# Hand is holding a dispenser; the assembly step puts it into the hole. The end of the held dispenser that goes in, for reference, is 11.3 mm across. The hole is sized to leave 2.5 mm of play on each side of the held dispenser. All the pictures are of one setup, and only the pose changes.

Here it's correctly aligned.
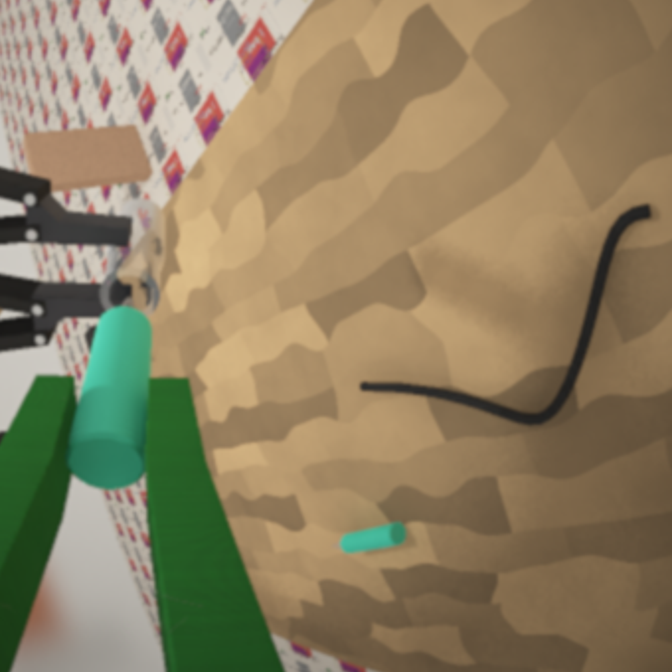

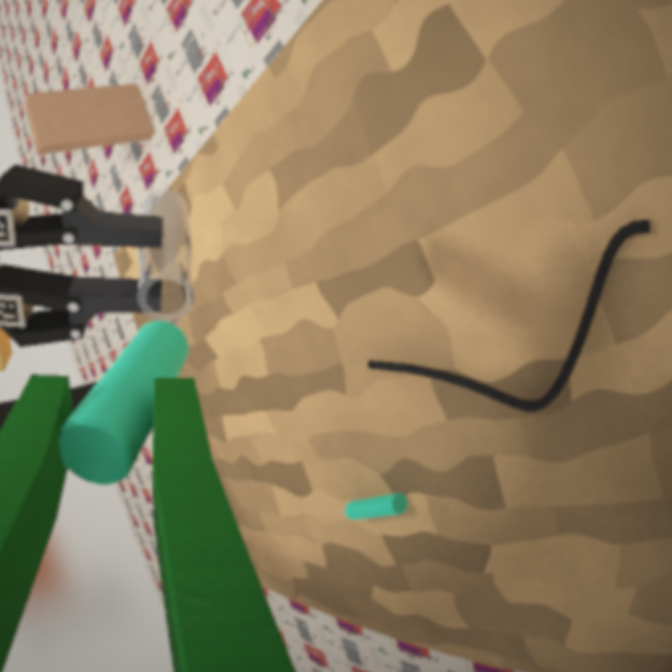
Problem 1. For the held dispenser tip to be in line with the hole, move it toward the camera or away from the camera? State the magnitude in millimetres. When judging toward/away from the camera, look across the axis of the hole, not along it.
0.1 mm away
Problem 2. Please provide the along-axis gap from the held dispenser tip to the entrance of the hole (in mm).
17.9

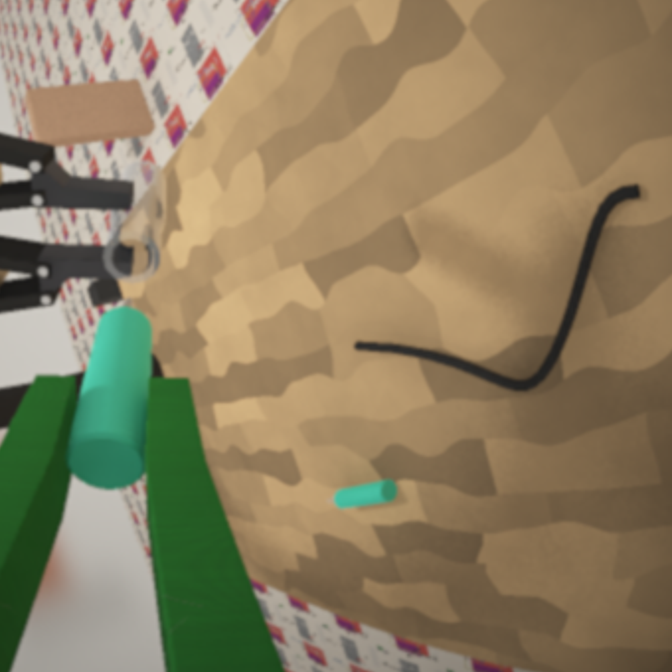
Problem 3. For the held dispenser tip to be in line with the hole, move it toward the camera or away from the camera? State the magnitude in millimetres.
8.2 mm toward
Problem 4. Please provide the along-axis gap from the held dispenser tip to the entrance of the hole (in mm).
18.9
